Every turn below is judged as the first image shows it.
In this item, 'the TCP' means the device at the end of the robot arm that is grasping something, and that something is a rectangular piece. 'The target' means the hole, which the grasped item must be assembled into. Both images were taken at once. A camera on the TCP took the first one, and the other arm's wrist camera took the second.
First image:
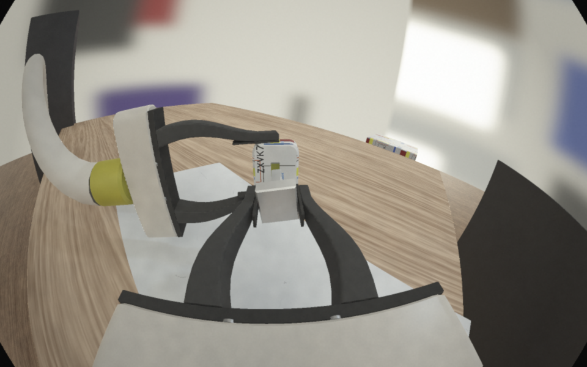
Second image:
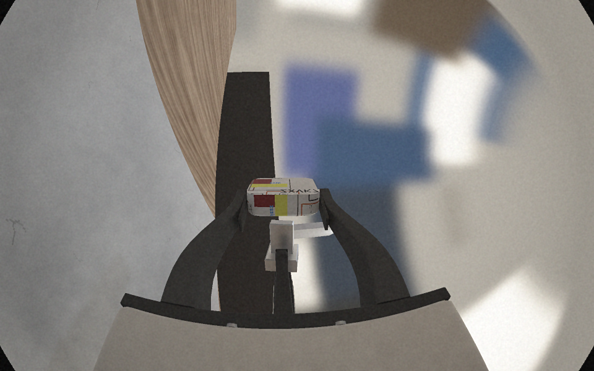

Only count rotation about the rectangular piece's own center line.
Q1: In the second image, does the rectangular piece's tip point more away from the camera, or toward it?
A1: Toward
